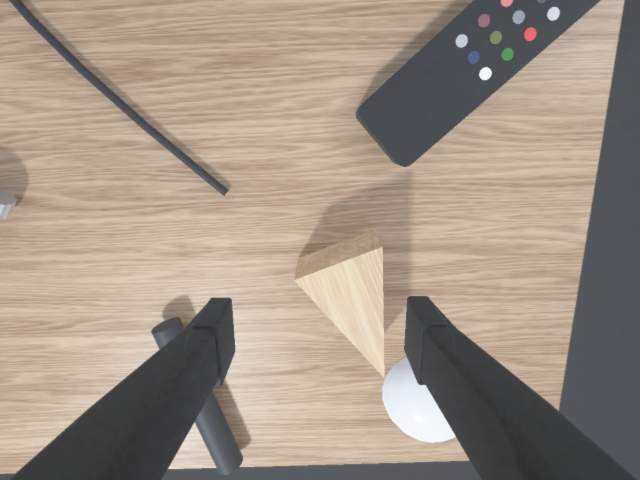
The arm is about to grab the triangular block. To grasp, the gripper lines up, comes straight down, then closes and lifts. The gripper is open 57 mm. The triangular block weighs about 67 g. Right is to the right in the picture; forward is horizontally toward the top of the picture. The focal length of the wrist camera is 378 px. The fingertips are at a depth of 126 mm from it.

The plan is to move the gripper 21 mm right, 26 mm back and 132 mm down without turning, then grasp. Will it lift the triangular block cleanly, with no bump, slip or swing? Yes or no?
No

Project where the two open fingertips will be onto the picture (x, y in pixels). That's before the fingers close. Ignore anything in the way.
(308, 266) and (391, 266)

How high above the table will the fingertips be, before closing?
19 mm

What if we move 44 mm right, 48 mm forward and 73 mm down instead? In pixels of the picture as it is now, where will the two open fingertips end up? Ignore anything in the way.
(351, 162) and (468, 162)

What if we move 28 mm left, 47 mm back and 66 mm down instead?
(213, 345) and (319, 344)
